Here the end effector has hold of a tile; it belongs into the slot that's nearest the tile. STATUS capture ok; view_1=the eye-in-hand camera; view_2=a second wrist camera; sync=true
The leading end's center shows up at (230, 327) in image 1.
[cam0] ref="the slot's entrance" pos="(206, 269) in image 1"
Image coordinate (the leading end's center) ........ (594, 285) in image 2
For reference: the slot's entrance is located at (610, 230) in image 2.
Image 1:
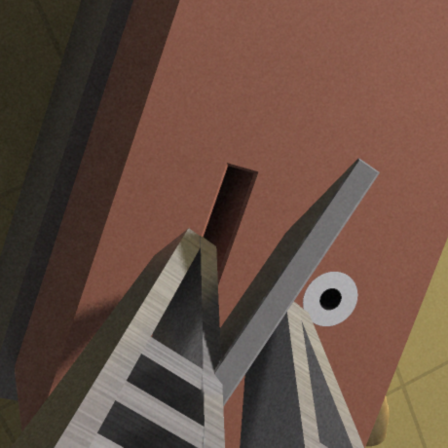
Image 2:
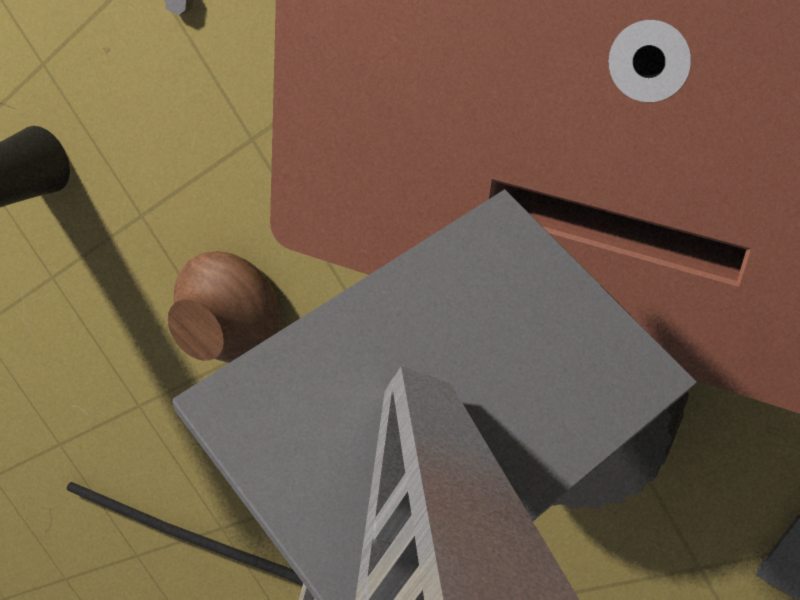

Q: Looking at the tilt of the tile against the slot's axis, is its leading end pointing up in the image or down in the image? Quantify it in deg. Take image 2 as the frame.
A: Up, 15°
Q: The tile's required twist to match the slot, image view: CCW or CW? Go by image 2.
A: CCW
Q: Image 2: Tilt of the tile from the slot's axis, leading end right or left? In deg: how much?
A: Right, 25°
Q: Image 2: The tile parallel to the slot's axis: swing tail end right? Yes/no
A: Yes
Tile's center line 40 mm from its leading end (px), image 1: (266, 306)
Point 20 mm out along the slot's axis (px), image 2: (566, 290)
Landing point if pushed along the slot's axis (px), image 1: (202, 283)
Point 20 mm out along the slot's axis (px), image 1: (241, 320)
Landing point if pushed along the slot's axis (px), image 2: (629, 235)
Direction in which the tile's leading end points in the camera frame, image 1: [-0.11, 0.24, 0.97]
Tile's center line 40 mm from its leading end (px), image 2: (330, 477)
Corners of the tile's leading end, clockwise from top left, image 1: (285, 232), (299, 242), (172, 429), (157, 418)
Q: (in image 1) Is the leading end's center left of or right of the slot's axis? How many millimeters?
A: Left, 0.8 mm
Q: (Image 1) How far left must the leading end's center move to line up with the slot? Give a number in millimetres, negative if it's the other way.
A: -0.8
